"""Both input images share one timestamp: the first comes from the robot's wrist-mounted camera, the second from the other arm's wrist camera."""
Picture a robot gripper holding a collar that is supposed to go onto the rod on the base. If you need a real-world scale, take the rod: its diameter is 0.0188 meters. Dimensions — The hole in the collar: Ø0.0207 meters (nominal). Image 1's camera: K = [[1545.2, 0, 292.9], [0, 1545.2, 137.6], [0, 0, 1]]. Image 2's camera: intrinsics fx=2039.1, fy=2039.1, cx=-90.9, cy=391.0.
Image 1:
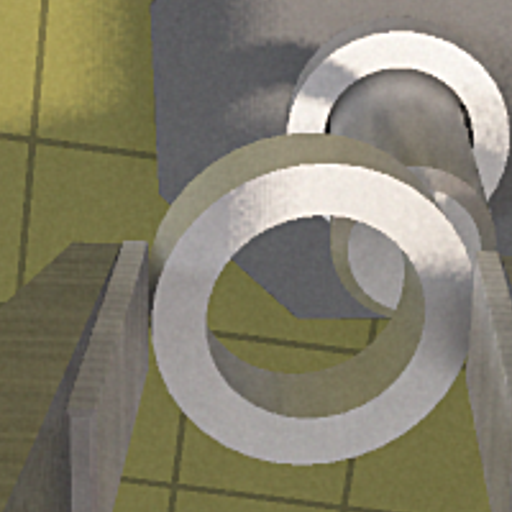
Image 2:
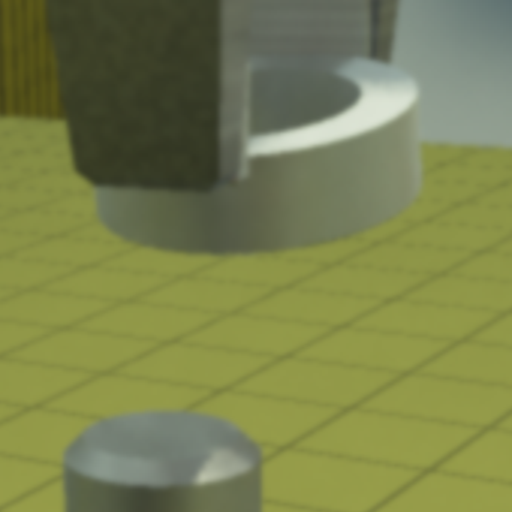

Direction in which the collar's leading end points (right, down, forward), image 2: [0.14, 0.90, 0.41]

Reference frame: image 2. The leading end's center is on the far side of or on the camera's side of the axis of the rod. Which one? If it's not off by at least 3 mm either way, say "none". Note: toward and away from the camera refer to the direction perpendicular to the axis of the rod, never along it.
Far side

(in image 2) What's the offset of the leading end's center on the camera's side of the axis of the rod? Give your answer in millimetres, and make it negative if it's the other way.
-9.7
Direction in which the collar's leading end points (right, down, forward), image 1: [-0.15, -0.31, 0.94]
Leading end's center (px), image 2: (257, 196)
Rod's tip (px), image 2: (161, 434)
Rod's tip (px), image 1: (414, 250)

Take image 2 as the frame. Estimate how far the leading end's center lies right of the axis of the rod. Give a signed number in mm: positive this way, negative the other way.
+9.2

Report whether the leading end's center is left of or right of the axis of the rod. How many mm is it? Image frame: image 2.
9.2 mm right
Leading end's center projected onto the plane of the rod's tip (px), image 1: (304, 207)
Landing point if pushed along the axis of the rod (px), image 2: (257, 403)

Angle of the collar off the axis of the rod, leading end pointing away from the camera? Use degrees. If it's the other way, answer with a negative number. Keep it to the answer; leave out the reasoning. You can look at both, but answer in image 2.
+8.6
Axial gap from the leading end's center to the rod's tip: 20.7 mm
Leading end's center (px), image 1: (301, 279)
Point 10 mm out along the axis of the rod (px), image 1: (419, 285)

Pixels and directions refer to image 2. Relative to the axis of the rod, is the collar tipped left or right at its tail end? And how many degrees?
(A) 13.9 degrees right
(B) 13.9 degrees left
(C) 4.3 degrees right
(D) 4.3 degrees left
D

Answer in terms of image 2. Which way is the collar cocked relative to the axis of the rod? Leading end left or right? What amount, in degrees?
4.3 degrees right
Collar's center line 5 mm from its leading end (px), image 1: (309, 299)
